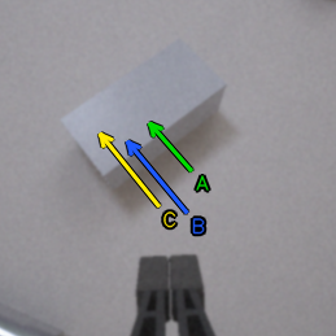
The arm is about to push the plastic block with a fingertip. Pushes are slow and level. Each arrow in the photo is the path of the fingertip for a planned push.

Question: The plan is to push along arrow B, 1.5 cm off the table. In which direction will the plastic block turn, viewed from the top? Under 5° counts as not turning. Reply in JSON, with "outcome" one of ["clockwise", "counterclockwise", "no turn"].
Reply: {"outcome": "clockwise"}
